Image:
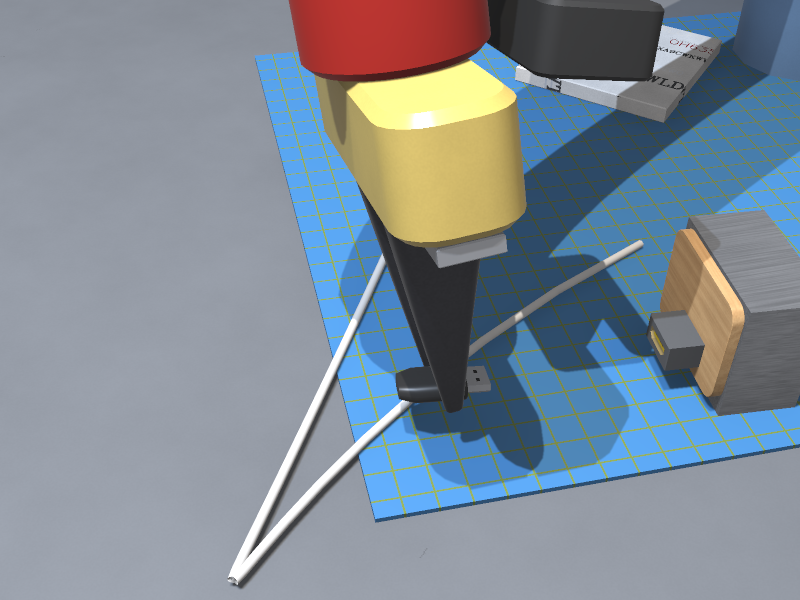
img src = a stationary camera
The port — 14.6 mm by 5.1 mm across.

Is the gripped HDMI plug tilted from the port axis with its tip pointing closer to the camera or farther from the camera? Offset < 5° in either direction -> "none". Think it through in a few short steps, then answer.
If it were straight, the gripped HDMI plug would be seen about 78° from end-on
It's seen about 80° from end-on
Its tail end leans 80 - 78 = 2° farther from the camera, so its tip points closer to the camera
Final answer: none
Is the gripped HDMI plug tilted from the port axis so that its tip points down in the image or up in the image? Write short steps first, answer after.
Tip at [487, 379]
30 mm back along its center line: [409, 385]
If it were straight, that would be at [409, 388]
The difference has a component of 2.9 px up in the image
At about 2.66 px/mm, that's 2.9 / 2.66 = 1.1 mm
Its tail end leans asin(1.1 / 30) = 2° that way, so its tip points down in the image
Final answer: down
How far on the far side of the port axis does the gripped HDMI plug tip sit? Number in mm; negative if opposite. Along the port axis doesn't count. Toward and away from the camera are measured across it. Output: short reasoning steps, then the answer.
Tip at [487, 379], port at [657, 341]
Gap along the axis ≈ 73.4 mm
Pushed straight in, it lands at [671, 359]
Its miss has a component of 11.6 px closer to the camera
Scale that way ≈ 0.97 px/mm
Offset = 11.6 / 0.97 = 12.0 mm
Final answer: -12.0
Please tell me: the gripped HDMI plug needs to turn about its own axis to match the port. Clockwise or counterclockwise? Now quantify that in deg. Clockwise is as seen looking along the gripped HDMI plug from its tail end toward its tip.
14° clockwise
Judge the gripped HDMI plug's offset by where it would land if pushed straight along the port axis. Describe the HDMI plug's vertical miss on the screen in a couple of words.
Too far down
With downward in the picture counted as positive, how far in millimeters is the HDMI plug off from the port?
+7.7 mm
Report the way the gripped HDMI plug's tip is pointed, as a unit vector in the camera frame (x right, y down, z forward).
[0.99, -0.06, 0.10]
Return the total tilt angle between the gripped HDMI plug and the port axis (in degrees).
3
